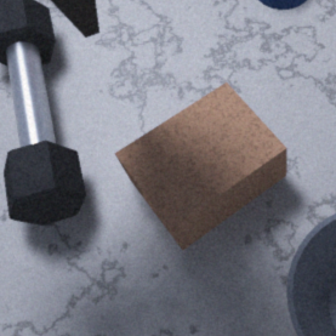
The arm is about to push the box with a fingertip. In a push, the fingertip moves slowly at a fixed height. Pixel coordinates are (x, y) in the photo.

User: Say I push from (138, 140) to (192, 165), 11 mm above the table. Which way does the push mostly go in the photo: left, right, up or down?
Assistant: right

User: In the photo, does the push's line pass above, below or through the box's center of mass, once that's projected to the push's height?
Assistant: Through it

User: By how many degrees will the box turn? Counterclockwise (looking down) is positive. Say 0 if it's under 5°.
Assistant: 0
